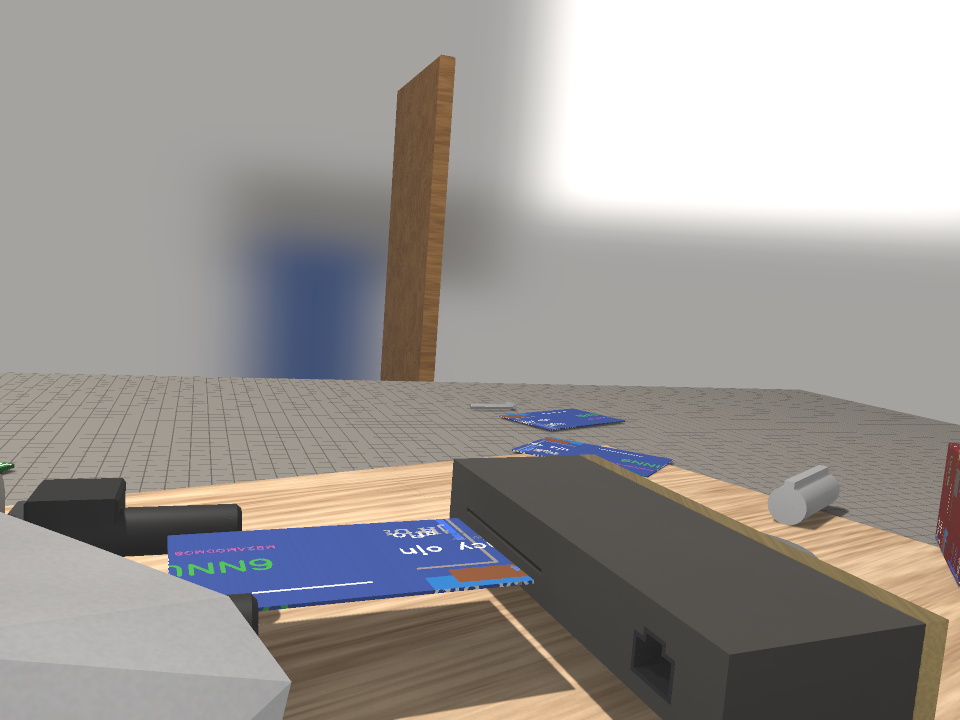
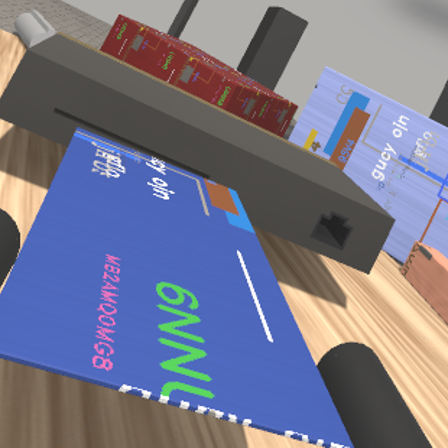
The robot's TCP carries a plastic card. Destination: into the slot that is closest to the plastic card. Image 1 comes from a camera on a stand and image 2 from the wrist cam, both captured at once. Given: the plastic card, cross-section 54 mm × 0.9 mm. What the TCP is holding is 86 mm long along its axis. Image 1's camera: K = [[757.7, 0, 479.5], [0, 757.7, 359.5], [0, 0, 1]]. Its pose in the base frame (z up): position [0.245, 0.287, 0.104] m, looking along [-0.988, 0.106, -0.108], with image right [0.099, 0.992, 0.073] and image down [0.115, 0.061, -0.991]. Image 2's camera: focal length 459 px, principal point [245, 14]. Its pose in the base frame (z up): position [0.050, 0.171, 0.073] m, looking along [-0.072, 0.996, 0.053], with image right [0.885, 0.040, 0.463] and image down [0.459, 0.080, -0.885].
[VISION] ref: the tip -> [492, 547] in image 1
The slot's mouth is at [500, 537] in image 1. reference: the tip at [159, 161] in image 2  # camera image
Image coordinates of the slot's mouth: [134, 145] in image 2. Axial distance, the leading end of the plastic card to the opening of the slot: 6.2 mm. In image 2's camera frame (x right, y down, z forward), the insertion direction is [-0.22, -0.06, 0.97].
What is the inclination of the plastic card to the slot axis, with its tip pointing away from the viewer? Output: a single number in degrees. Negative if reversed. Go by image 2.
0
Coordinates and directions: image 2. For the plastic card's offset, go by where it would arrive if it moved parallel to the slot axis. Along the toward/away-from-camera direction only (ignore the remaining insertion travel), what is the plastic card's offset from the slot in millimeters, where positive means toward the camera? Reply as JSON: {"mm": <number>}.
{"mm": -3.6}
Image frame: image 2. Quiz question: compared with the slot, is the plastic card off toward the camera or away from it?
Away from it
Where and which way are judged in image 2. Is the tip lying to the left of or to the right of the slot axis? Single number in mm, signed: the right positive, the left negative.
7.5
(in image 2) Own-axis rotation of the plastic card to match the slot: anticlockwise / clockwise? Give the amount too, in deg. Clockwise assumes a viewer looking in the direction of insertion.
1° clockwise
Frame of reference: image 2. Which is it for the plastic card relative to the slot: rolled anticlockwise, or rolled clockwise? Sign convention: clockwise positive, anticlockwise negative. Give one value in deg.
-1
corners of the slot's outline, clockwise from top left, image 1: [467, 507], [540, 568], [539, 574], [467, 512]
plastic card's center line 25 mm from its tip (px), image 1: [408, 553]
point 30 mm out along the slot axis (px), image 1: [404, 544]
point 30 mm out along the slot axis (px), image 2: [132, 184]
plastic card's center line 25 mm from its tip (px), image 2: [162, 197]
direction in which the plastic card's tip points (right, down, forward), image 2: [-0.22, -0.06, 0.97]
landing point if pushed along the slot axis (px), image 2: [158, 154]
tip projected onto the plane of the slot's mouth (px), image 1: [511, 545]
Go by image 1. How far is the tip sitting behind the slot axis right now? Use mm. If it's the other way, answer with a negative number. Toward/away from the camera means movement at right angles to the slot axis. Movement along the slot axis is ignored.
-7.9
